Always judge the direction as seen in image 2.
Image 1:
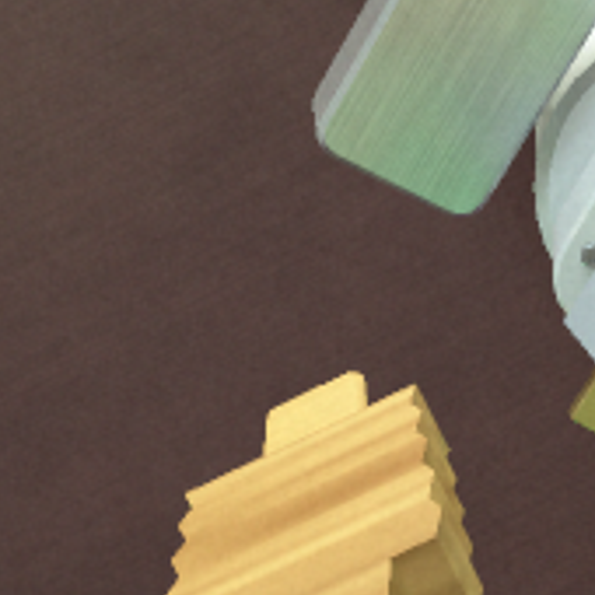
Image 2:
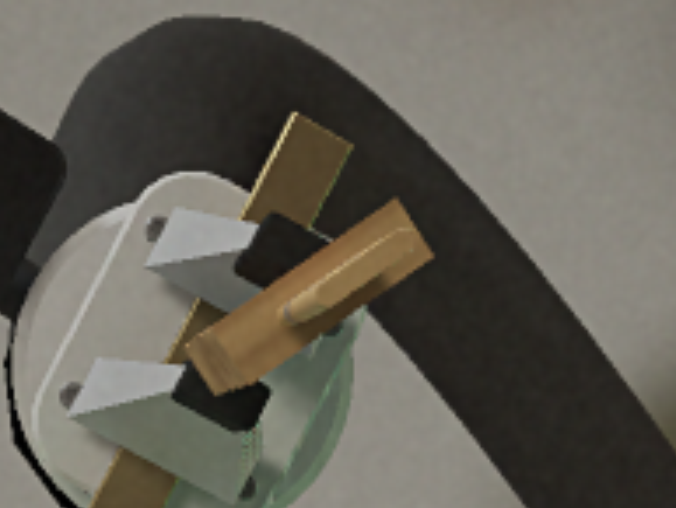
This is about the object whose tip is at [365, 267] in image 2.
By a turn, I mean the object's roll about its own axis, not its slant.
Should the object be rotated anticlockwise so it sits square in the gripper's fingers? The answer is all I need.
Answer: Yes
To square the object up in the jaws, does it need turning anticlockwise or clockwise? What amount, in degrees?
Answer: 27° anticlockwise
